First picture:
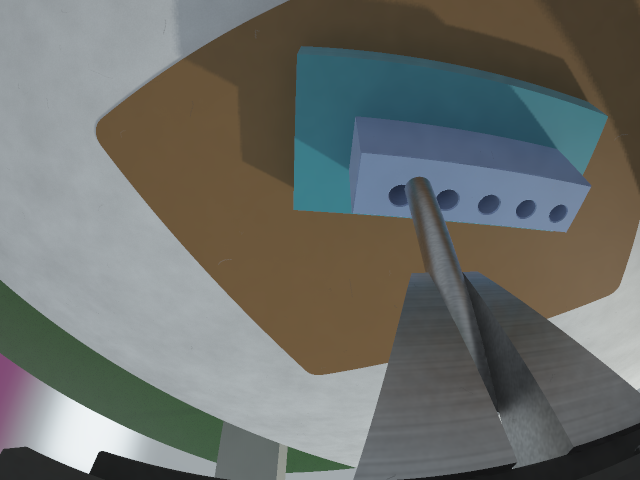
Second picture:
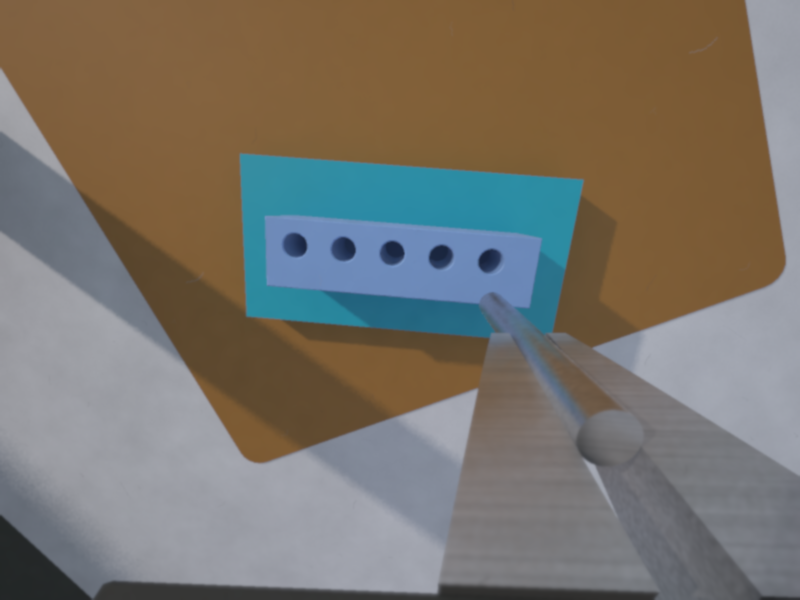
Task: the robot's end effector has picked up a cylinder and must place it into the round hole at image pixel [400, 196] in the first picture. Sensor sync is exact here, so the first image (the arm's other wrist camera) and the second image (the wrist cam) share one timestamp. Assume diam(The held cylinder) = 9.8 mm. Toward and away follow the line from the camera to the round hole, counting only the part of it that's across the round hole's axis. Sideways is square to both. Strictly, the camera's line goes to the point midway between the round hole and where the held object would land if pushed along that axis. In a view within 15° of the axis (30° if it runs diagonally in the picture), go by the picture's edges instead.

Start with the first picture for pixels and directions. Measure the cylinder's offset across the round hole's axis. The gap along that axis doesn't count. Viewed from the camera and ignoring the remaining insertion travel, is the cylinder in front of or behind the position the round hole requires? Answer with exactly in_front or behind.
in_front
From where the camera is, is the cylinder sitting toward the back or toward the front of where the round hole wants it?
front
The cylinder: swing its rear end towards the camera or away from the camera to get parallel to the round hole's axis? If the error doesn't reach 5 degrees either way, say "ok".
ok
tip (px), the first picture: [418, 188]
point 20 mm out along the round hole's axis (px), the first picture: [408, 227]
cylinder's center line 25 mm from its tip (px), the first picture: [433, 235]
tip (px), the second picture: [491, 304]
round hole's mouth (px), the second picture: [491, 261]
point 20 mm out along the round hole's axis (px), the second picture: [503, 269]
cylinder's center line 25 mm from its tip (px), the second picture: [509, 324]
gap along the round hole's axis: 15.5 mm
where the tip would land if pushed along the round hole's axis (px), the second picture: [483, 295]
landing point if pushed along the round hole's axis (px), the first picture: [410, 166]
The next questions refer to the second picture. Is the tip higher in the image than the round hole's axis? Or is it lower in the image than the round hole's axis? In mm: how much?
14.3 mm lower
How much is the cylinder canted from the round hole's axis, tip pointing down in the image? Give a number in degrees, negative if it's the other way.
0.9
